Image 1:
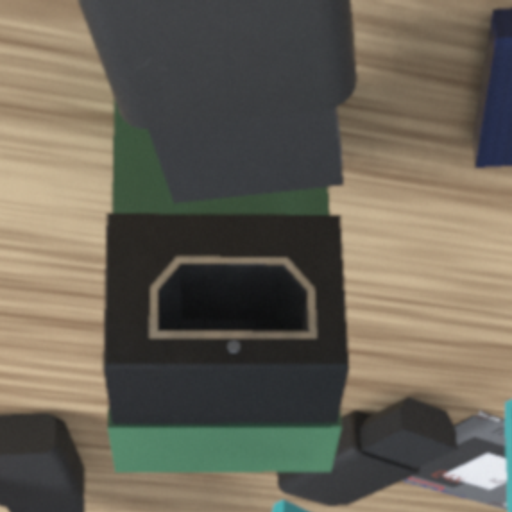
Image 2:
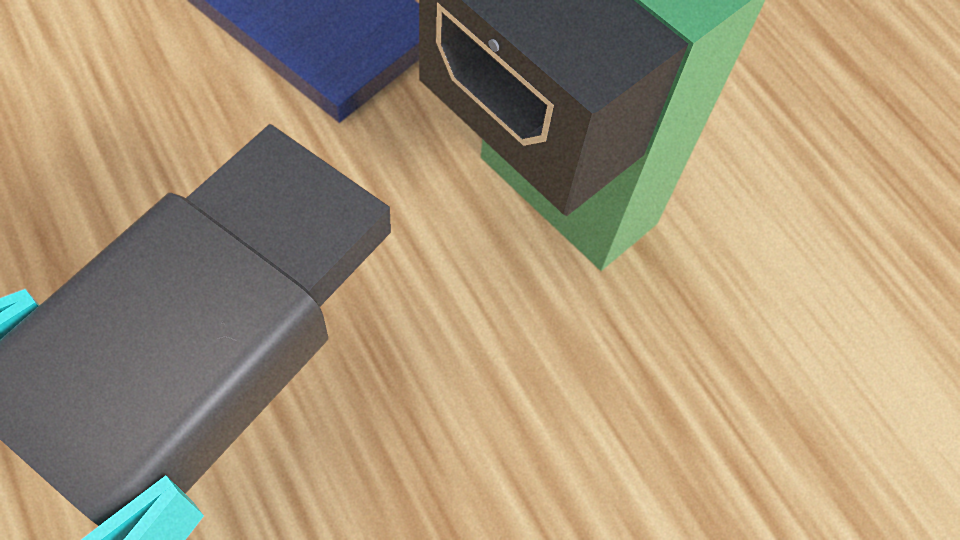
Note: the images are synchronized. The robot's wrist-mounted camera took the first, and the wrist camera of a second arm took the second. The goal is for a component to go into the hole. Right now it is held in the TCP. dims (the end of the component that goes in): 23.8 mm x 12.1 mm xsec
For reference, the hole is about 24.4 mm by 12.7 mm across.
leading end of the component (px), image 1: (257, 159)
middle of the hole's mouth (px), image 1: (232, 297)
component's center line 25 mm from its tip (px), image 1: (227, 30)
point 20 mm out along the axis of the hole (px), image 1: (235, 224)
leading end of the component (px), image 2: (332, 185)
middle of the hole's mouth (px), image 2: (490, 83)
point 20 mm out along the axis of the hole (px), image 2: (396, 148)
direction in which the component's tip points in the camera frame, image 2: [0.60, -0.69, 0.40]
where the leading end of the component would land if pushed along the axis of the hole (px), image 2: (477, 87)
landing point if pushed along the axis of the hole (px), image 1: (249, 278)
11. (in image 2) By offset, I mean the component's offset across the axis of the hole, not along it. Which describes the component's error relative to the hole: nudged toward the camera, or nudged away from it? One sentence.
It's nudged away from the camera.
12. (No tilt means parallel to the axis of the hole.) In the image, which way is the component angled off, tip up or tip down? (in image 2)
Tip up
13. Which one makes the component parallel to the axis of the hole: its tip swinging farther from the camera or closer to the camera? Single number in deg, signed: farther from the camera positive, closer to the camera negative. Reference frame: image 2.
-6
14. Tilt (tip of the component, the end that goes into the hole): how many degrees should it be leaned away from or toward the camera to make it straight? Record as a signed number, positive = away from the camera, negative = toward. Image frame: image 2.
-6°
